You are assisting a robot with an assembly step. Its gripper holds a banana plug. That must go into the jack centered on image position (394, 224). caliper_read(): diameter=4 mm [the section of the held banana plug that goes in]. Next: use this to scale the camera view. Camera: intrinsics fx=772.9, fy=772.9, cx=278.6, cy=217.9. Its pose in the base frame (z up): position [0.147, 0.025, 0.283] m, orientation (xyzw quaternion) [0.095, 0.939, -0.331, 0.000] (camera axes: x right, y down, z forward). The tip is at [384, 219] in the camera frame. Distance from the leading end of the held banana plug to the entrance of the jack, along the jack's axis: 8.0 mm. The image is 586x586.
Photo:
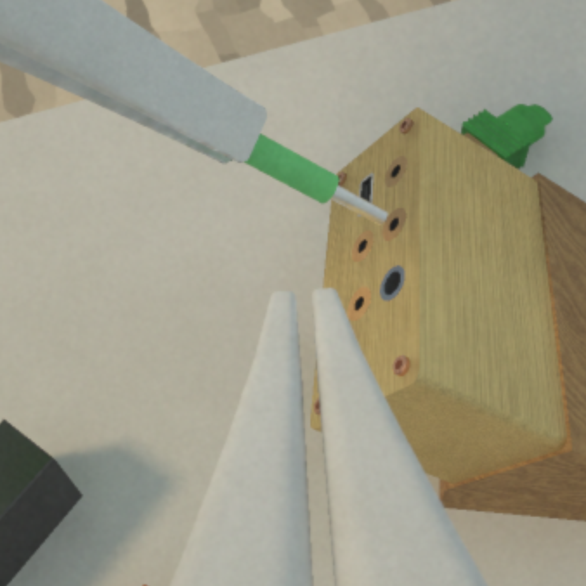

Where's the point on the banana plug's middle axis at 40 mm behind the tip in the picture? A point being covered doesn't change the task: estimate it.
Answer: [256, 150]
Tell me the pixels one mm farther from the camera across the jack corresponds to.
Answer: 1.8
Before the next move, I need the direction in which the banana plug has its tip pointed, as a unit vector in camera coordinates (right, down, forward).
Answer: [0.83, 0.42, 0.38]
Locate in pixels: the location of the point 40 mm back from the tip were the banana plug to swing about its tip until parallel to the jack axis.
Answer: [256, 149]
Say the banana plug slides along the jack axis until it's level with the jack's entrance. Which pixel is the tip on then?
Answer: [407, 231]
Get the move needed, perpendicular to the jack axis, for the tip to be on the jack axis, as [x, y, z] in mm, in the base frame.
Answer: [1.6, -6.4, -4.4]
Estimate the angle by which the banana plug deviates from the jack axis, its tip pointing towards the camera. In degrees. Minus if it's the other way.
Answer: 0
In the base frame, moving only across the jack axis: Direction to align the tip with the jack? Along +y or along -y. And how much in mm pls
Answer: -y, 6.4 mm
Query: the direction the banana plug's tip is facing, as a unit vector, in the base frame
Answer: [-0.76, 0.23, -0.61]
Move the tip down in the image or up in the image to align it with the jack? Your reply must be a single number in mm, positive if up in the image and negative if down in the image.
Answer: 0.1
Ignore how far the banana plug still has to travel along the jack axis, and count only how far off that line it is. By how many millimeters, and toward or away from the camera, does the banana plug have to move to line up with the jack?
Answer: 8.0 mm away from the camera.
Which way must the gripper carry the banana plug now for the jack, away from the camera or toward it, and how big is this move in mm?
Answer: Away from the camera, 8.0 mm.
